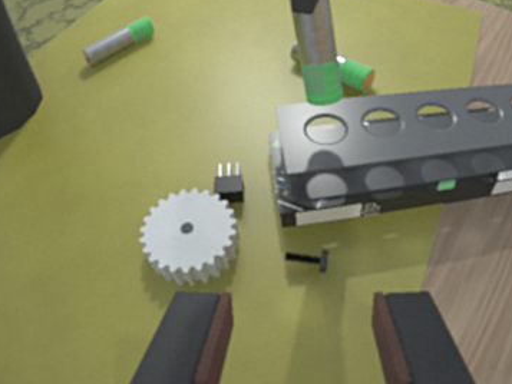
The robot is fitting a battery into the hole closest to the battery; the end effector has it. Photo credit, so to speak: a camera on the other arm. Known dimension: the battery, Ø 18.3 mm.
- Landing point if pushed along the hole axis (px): (324, 131)
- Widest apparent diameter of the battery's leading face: 37 px
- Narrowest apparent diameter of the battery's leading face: 15 px
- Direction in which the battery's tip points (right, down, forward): [0.16, 0.83, 0.53]
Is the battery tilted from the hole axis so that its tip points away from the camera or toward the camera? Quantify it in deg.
Toward, 16.1 degrees
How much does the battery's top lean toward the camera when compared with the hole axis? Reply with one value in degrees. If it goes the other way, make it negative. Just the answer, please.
-16.1
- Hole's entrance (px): (325, 128)
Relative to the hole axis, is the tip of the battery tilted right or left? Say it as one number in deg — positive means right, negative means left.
9.0
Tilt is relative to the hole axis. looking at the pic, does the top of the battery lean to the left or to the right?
left
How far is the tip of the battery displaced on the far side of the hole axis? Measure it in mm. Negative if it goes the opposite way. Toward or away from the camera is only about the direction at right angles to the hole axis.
-2.2
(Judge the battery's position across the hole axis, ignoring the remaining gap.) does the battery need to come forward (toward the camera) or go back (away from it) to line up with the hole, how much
back, 2.2 mm
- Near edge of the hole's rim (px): (325, 142)
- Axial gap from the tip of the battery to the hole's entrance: 23.1 mm
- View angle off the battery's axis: 65.8 degrees
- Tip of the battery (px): (324, 98)
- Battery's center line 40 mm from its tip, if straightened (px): (326, 30)
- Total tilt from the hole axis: 18.4 degrees
